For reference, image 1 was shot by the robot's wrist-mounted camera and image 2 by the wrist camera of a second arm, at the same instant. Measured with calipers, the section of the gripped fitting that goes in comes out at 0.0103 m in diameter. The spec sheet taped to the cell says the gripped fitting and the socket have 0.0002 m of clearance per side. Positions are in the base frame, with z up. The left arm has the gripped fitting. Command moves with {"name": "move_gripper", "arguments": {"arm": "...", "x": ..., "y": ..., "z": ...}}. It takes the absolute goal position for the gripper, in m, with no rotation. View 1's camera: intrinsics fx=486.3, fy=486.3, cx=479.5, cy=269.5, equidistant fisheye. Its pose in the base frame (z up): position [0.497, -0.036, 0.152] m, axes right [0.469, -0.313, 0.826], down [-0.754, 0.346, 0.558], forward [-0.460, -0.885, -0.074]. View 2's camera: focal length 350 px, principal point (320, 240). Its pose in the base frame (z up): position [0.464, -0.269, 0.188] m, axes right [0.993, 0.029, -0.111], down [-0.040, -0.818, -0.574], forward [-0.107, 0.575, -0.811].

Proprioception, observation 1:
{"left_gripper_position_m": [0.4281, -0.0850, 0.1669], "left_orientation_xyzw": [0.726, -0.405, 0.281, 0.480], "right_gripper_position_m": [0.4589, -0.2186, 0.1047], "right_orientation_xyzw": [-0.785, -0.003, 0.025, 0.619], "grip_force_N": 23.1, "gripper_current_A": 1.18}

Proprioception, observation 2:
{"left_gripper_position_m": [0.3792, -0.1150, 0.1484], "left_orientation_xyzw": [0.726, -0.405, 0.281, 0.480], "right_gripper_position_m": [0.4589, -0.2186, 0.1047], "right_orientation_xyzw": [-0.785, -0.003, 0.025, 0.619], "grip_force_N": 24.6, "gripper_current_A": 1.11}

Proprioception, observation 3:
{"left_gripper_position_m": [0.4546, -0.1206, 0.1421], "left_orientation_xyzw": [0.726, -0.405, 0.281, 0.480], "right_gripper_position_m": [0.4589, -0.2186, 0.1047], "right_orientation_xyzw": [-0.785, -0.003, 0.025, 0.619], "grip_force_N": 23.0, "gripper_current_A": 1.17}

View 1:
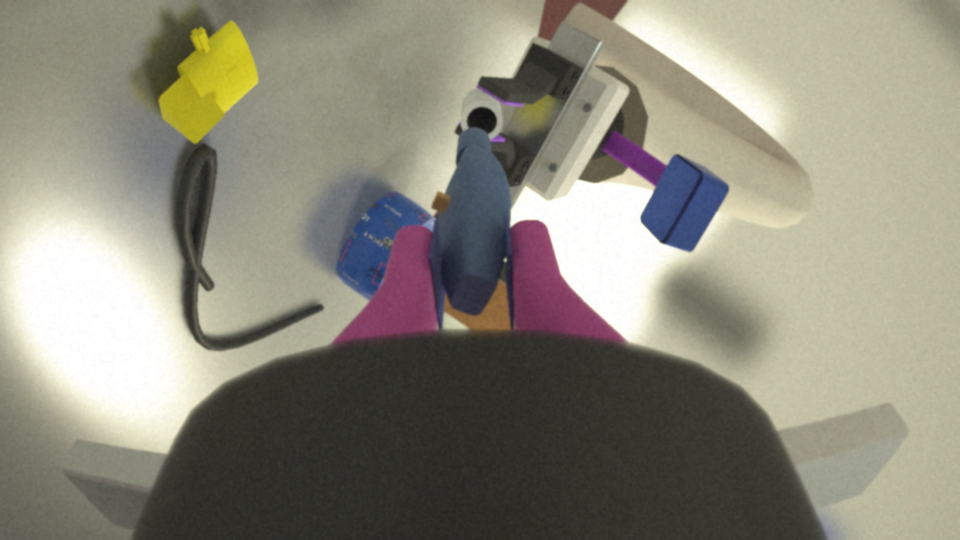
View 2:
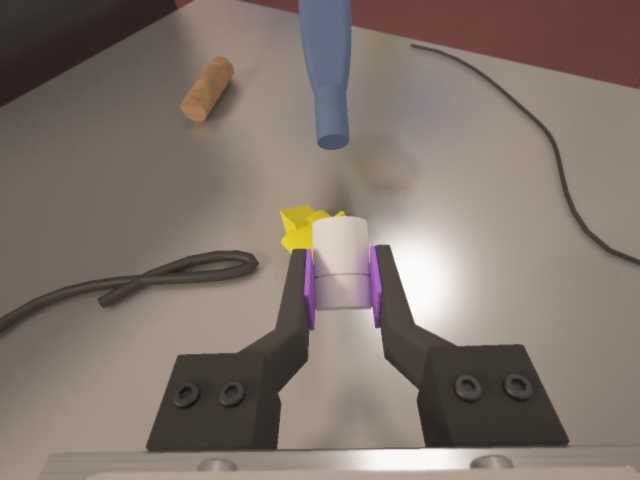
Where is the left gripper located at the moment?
[0.4546, -0.1206, 0.1421]
